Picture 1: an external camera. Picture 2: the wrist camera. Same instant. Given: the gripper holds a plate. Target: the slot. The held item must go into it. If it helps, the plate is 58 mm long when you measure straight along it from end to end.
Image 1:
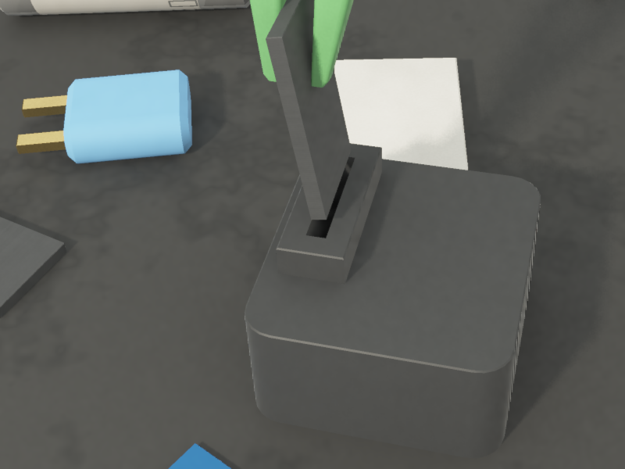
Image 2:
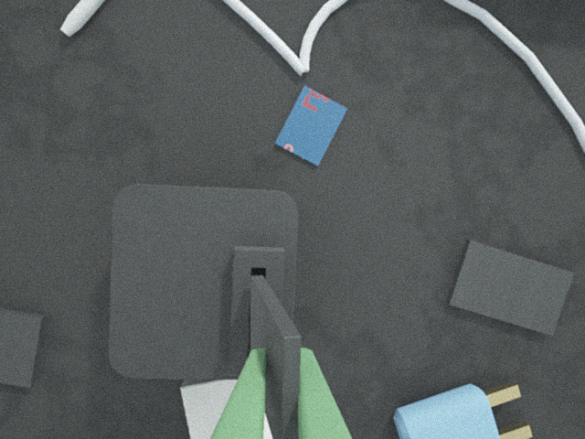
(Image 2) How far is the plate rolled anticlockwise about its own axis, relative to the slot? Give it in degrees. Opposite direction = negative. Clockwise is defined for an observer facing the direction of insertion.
2

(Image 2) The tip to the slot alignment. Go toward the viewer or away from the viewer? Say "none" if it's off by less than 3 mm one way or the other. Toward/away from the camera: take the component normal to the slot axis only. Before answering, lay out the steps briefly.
Image 2: tip at [256, 319], slot at [256, 313]
Image 1: tip at [332, 183], slot at [331, 195]
Let g be the gap along the axis, d the offset away from image 2's camera, and s the offset to the right in image 2
s ≈ 0.1 mm
In image 2 it looks 2.3 mm out along the axis: 0.27 g + 0.96 d = 2.3
In image 1 it looks 3.2 mm out along the axis: 0.74 g + 0.63 d + 0.22 s = 3.2
Solving: g = 3.0 mm, d = 1.6 mm
So: none

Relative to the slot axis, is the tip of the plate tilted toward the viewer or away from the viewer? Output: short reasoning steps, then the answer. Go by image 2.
Tip at [256, 319]
50 mm back along its center line: [284, 386]
If it were straight, that would be at [251, 374]
The difference has a component of 11.7 px away from the viewer
At about 3.72 px/mm, that's 11.7 / 3.72 = 3.1 mm
Its back end leans asin(3.1 / 50) = 4° that way, so its tip points toward the viewer
So: toward

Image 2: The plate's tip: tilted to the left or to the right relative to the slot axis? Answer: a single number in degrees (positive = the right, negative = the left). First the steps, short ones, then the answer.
Tip at [256, 319]
50 mm back along its center line: [284, 386]
If it were straight, that would be at [251, 374]
The difference has a component of 34.5 px to the right
At about 3.79 px/mm, that's 34.5 / 3.79 = 9.1 mm
Its back end leans asin(9.1 / 50) = 10° that way, so its tip points to the left
So: -10

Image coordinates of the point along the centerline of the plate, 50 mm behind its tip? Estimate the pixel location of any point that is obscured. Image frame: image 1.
[296, 32]

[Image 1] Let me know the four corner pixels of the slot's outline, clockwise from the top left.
[336, 155], [355, 157], [325, 238], [305, 235]

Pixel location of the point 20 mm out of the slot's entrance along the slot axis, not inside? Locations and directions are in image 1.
[328, 142]

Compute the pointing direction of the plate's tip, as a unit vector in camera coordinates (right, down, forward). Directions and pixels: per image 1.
[0.20, 0.78, 0.59]

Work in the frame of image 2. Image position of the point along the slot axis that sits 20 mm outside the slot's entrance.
[254, 329]

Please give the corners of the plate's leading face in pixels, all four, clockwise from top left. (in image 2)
[250, 275], [262, 275], [261, 361], [250, 362]

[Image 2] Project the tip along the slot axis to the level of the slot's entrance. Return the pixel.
[256, 317]

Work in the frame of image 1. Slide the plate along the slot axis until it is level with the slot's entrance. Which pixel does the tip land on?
[332, 191]

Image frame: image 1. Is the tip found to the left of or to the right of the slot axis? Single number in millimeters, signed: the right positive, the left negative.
0.4

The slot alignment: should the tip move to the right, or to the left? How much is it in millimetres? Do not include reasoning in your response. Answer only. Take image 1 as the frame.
left, 0.4 mm

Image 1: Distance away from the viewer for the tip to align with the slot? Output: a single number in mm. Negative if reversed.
-1.5

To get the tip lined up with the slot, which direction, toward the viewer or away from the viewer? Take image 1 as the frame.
toward
